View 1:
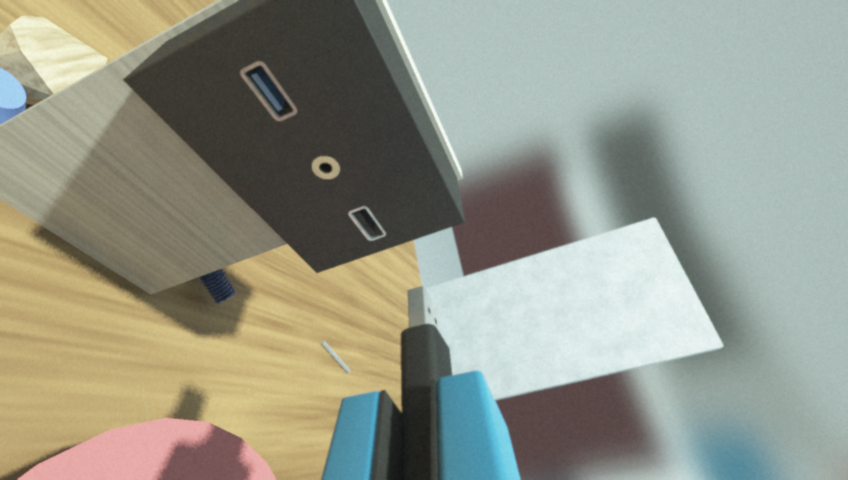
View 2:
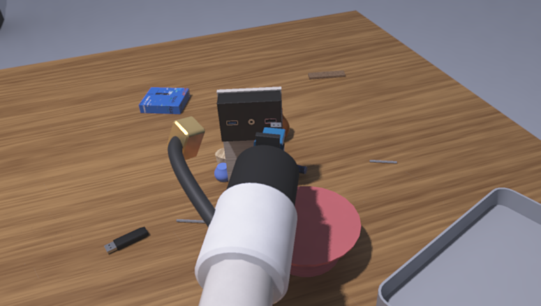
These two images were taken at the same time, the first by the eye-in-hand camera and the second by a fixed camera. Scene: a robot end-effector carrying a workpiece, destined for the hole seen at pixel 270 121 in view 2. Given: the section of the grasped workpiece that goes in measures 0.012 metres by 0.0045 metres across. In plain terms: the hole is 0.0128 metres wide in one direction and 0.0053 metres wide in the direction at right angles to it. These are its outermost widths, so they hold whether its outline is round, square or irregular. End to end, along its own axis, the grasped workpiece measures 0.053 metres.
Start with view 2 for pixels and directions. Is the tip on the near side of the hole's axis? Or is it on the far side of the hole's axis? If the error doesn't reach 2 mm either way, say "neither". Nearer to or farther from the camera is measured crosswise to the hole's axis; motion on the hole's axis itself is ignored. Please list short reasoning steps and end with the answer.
View 2: tip at (275,124), hole at (270,121)
View 1: tip at (423,299), hole at (367,224)
Let g be the gap along the axis, d the offset away from view 2's camera, and s the offset to the right in view 2
s ≈ 6.1 mm
In view 2 it looks 3.8 mm out along the axis: 0.54 g + 0.84 d - 0.01 s = 3.8
In view 1 it looks 15.8 mm across the axis (right is positive): -0.86 d + 0.51 s = 15.8
Solving: g = 30.1 mm, d = -14.8 mm
Answer: Near side
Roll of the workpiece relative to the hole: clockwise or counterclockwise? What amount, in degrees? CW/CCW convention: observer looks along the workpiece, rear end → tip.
Clockwise, 4°
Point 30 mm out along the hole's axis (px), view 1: (362,301)
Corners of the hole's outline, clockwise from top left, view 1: (350,213), (365,207), (384,234), (370,239)
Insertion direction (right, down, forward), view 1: [-0.06, -0.71, 0.71]
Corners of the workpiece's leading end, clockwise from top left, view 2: (270,122), (281,122), (280,125), (270,125)
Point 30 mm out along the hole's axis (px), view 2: (270,134)
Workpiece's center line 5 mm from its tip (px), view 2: (275,126)
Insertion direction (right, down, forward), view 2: [-0.01, -0.59, 0.81]
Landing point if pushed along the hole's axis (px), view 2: (275,110)
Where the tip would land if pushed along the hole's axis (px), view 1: (418,222)
